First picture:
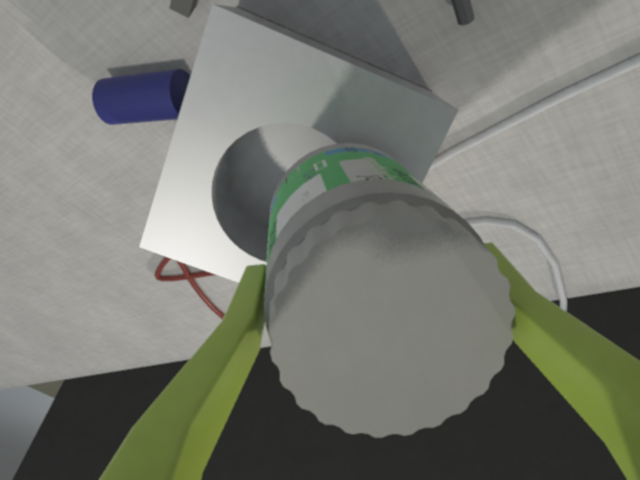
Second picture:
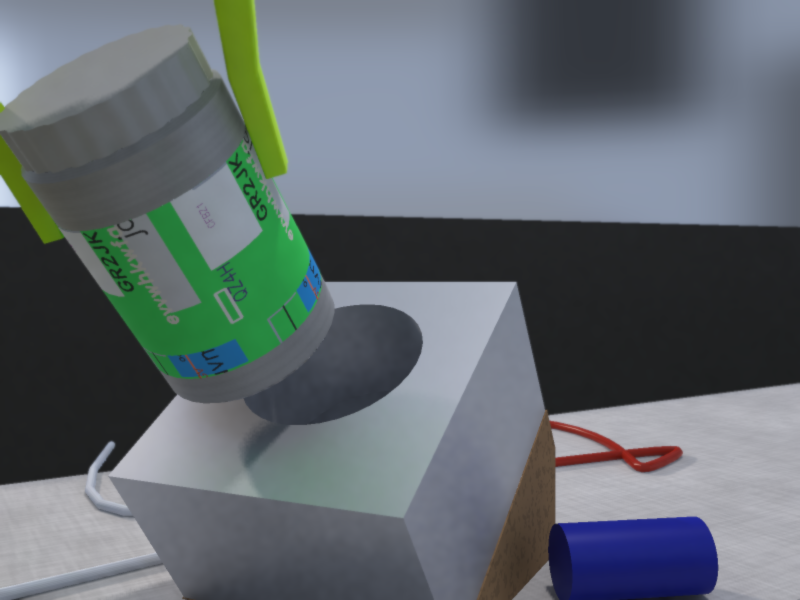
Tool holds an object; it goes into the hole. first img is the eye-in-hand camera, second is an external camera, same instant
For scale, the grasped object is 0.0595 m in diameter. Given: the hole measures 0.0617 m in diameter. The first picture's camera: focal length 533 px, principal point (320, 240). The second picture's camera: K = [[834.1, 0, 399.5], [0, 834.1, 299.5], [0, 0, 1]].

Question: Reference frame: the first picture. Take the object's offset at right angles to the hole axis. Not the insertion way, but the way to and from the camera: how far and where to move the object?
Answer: 3.2 mm closer to the camera
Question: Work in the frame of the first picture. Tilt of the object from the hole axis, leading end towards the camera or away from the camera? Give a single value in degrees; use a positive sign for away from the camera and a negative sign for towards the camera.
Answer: +4
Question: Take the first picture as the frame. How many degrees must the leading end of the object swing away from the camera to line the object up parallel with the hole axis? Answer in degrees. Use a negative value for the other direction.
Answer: -4
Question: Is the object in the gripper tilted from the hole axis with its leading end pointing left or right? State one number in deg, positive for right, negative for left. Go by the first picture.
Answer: -4
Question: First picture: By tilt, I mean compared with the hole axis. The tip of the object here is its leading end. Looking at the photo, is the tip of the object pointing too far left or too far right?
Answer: It's pointing too far left.
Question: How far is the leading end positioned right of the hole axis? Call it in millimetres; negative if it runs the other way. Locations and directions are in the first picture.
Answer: +24.3
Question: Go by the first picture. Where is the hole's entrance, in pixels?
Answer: (285, 197)
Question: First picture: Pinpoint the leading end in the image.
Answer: (344, 217)
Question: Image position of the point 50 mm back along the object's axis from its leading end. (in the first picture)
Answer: (363, 261)
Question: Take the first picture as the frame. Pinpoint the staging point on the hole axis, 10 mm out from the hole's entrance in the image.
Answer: (284, 205)
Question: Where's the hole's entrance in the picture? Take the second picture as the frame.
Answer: (331, 359)
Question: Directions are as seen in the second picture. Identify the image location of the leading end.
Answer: (252, 340)
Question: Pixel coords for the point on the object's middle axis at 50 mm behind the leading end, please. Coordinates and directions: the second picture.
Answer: (179, 217)
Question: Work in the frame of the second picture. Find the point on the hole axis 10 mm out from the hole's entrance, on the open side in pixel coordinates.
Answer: (322, 335)
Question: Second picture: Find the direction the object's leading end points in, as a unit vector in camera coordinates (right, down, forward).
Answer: [0.33, 0.75, 0.57]
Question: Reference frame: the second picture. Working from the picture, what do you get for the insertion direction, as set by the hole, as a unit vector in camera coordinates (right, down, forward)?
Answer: [0.26, 0.81, 0.52]
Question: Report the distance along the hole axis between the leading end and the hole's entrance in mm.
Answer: 10.8 mm
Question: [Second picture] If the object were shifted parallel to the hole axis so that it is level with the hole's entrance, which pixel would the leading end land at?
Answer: (264, 365)
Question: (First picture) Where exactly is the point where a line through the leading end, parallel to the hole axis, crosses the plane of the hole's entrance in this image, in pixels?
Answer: (343, 208)
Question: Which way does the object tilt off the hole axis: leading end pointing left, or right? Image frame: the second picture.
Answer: right
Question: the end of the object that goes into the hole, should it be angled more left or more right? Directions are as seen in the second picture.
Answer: left
